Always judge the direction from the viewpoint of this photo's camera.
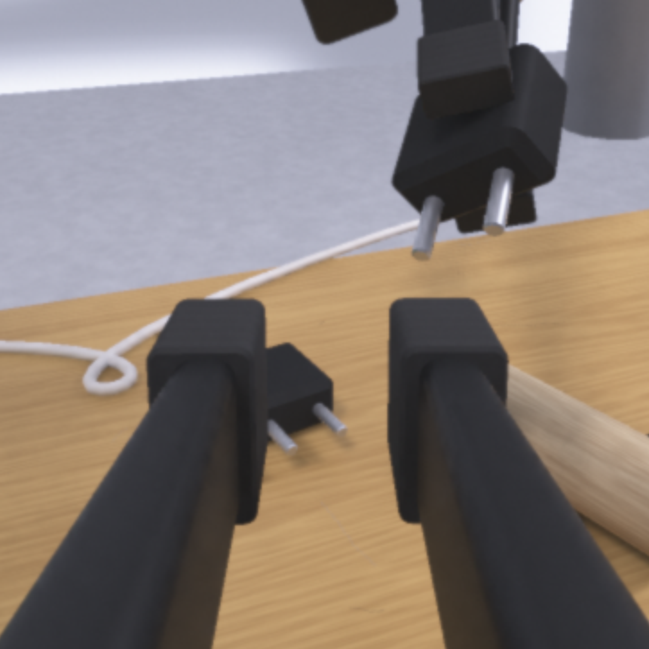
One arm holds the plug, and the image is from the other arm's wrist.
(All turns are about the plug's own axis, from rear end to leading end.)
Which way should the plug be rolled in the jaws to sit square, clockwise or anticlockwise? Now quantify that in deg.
Clockwise, 25°

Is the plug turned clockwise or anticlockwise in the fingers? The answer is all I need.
Anticlockwise
